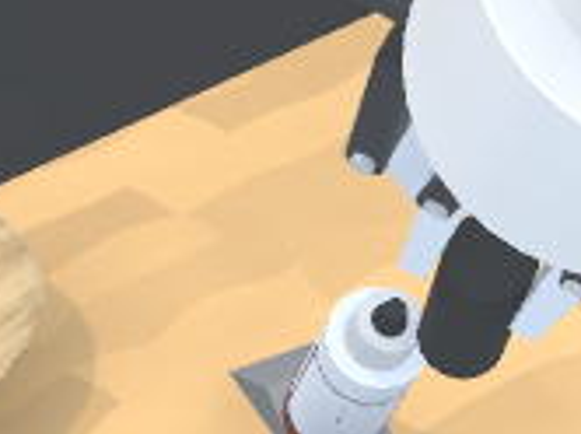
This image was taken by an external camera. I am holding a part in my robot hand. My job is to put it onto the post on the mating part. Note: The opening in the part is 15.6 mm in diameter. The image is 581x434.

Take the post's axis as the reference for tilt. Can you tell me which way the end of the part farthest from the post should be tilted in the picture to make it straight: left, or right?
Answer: Right
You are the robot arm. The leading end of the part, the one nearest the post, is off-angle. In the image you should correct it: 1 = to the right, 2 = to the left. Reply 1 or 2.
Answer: 2
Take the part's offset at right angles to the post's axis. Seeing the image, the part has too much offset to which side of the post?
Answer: The right
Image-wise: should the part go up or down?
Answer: Up
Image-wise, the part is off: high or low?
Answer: Low
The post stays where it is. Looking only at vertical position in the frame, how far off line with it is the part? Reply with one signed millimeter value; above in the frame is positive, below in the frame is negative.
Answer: -5.6 mm
